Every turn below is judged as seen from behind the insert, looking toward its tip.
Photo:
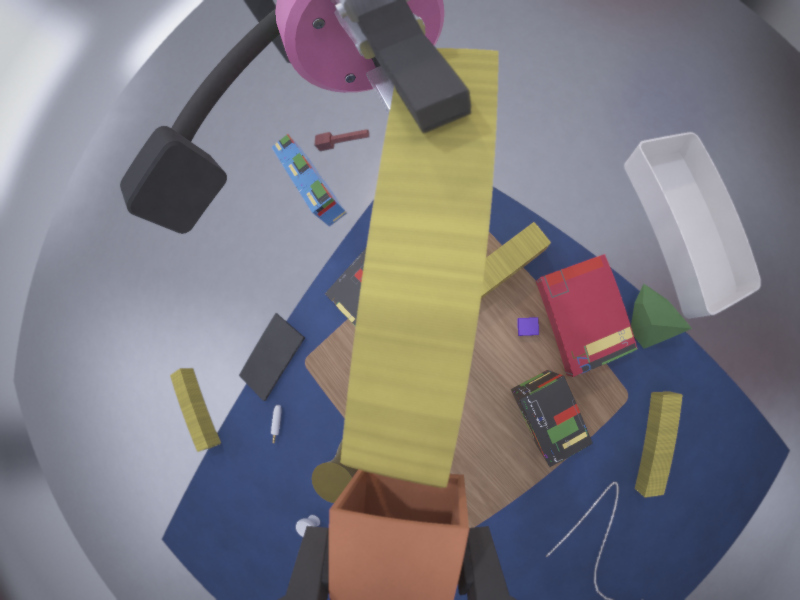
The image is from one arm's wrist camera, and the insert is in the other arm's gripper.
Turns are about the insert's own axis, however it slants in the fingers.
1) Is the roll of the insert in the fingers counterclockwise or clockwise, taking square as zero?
counterclockwise
